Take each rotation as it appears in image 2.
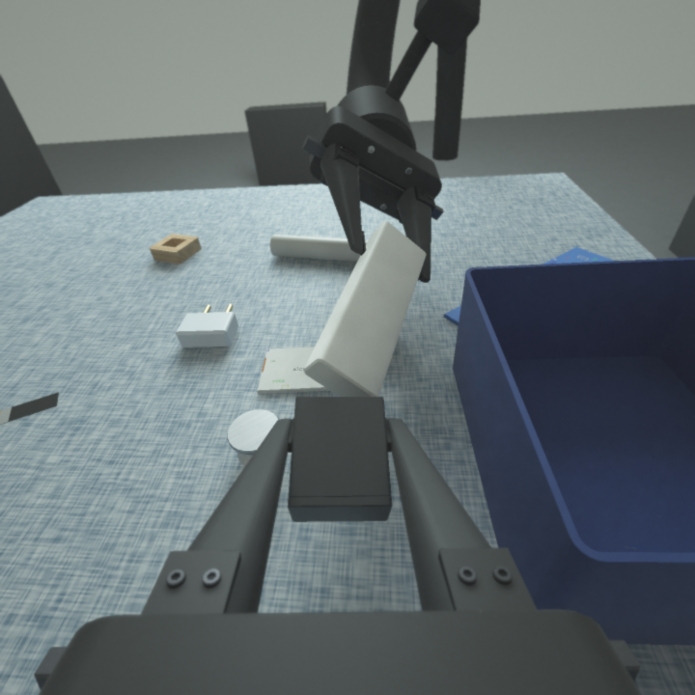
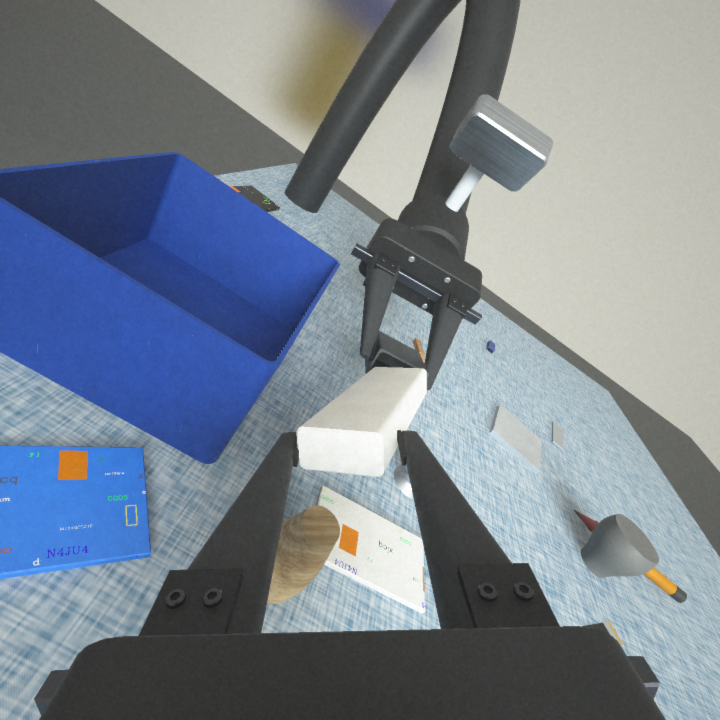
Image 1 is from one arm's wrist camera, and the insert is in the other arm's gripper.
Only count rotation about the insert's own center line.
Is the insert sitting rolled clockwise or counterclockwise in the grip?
Counterclockwise
